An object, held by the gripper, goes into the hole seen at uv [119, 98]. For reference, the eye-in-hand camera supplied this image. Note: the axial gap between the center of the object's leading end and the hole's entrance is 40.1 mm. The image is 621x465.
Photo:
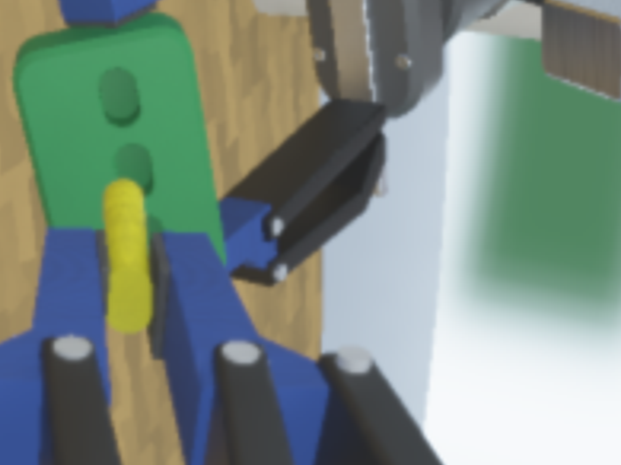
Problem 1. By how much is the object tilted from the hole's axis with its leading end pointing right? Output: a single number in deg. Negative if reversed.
2
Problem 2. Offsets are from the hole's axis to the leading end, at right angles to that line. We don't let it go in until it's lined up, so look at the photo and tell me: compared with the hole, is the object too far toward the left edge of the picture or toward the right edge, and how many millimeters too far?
Toward the left edge, 3 mm
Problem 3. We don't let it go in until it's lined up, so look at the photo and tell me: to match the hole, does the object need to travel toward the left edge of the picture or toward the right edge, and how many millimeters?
Toward the right edge, 3 mm
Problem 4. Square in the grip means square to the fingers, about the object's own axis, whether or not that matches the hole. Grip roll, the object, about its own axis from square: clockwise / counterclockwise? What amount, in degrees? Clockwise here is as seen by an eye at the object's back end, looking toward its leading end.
counterclockwise, 5 degrees
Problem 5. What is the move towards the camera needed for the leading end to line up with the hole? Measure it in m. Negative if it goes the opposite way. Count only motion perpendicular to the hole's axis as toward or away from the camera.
0.008
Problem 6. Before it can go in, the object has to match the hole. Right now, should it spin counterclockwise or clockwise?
counterclockwise
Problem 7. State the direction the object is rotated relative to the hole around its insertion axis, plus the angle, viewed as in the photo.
clockwise, 9°
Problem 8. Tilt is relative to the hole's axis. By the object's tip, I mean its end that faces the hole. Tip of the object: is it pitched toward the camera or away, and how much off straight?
Toward, 5°
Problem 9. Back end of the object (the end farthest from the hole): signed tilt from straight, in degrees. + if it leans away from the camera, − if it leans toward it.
5°
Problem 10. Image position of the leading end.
(123, 210)
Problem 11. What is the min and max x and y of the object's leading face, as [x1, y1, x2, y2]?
[103, 180, 142, 239]
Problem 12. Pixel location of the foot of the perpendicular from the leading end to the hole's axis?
(131, 167)
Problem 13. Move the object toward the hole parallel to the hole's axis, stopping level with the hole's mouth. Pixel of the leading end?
(113, 135)
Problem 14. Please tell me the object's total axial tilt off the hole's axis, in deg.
6 degrees
